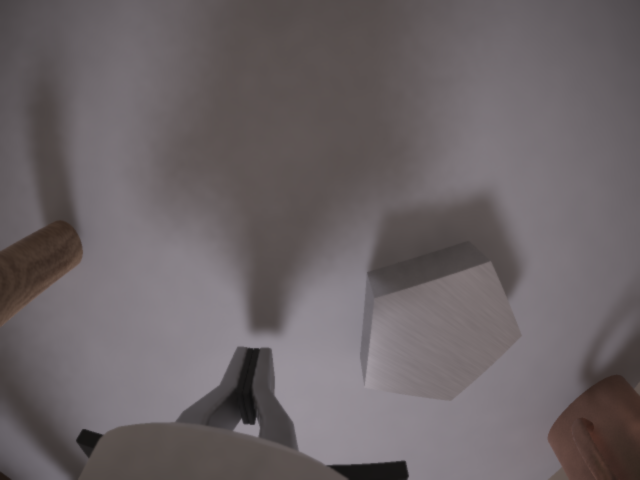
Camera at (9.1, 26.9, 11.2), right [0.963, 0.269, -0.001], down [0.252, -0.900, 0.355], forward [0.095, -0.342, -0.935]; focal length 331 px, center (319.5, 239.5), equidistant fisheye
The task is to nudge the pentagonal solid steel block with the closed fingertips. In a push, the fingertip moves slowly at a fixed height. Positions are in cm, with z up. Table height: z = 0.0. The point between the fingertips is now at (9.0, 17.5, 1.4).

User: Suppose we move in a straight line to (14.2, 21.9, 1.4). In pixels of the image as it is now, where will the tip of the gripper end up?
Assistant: (420, 302)

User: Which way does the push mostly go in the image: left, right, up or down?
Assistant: right

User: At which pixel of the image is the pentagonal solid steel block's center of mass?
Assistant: (437, 329)

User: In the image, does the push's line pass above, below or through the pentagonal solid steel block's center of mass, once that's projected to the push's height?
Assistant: Above it

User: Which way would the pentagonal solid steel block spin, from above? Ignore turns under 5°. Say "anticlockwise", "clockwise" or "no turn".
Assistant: clockwise
